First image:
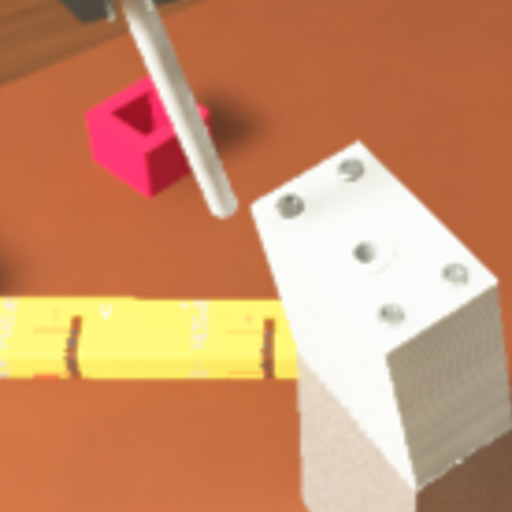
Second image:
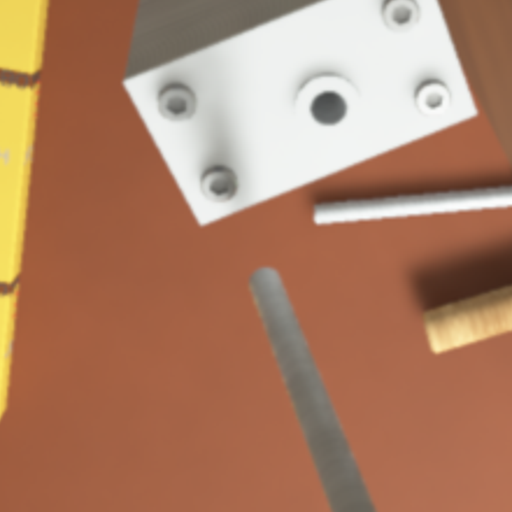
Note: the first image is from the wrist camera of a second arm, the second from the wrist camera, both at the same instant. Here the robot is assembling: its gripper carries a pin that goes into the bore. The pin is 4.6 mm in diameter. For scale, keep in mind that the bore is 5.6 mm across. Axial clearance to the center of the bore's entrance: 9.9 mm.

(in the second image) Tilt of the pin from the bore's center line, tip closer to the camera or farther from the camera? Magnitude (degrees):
Closer, 3°
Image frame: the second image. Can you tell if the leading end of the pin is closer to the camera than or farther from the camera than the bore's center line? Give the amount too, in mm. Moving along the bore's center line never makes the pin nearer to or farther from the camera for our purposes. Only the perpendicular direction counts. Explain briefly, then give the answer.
The second image: tip at [264, 281], bore at [328, 108]
The first image: tip at [224, 205], bore at [366, 251]
Let g be the gap along the axis, d the offset away from the second image's camera, and s the offset to the right in the second image
s ≈ -13.4 mm
In the second image it looks 22.2 mm out along the axis: 0.37 g + 0.92 d + 0.1 s = 22.2
In the first image it looks 13.9 mm out along the axis: 0.65 g - 0.12 d - 0.75 s = 13.9
Solving: g = 9.9 mm, d = 21.6 mm
Final answer: Farther, 21.6 mm
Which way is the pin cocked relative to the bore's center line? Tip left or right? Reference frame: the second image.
Left
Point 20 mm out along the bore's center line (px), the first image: [349, 177]
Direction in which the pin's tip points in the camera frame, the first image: [0.09, 0.41, 0.91]
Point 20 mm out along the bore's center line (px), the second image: [343, 163]
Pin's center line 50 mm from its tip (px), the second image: [353, 510]
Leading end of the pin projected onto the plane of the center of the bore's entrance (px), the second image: [261, 249]
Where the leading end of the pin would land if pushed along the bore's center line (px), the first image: [236, 240]
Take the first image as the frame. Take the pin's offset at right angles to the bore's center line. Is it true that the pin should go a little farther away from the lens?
No
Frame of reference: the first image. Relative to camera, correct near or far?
Near
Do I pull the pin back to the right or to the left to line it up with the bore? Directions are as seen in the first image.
right
